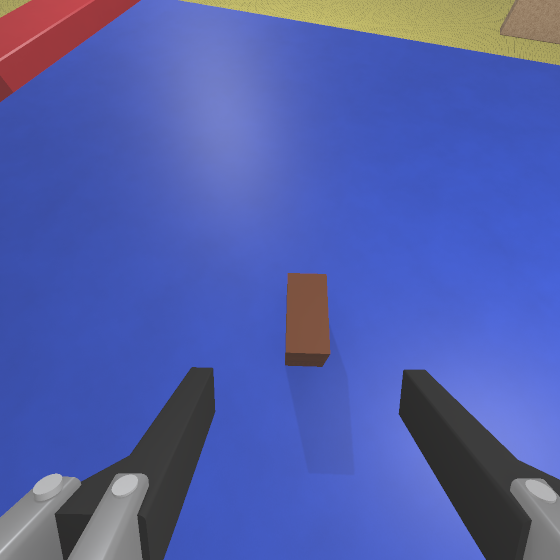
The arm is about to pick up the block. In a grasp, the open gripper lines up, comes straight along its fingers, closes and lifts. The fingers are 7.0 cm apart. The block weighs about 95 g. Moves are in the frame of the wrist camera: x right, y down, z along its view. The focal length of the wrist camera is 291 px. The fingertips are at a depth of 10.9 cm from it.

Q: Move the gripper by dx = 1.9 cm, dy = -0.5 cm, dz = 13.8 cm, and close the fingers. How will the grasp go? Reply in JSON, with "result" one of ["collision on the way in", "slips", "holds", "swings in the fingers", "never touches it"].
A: {"result": "holds"}
